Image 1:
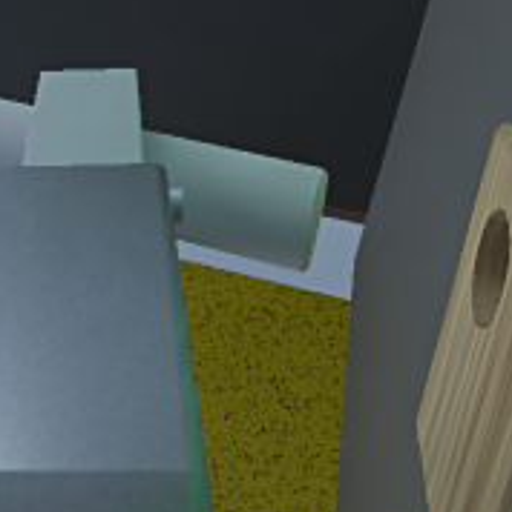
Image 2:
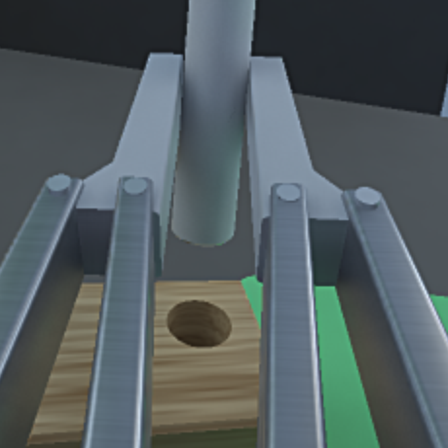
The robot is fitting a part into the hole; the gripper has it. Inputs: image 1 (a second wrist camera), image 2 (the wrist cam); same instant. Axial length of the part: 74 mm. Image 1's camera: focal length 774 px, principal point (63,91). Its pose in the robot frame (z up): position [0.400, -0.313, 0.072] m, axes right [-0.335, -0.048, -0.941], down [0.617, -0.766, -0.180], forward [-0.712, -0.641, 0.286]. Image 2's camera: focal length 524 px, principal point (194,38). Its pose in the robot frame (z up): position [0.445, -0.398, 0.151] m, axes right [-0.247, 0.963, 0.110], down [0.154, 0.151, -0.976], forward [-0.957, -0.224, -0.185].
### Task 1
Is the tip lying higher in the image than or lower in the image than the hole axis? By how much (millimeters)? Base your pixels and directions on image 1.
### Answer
Higher, 1.3 mm
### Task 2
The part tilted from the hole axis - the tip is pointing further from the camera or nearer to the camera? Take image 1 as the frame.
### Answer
Nearer
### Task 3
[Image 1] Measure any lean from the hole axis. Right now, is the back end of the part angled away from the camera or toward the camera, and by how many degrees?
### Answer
Away from the camera, 5 degrees
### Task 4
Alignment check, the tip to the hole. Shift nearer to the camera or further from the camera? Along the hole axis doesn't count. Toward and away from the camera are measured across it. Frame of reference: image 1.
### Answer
Nearer
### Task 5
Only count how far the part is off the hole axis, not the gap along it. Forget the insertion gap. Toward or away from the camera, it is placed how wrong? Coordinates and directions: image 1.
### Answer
Too far away from the camera
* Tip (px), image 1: (318,222)
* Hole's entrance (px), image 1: (489,267)
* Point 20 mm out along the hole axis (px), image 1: (360,239)
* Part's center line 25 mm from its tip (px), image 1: (183,189)
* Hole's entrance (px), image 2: (199,322)
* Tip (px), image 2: (202,232)
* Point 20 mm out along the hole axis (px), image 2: (206,263)
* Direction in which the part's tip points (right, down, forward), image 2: [-0.08, 0.99, 0.10]
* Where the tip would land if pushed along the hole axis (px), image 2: (192,309)
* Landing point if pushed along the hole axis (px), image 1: (482,258)
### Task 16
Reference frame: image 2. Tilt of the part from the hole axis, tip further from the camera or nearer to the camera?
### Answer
Nearer
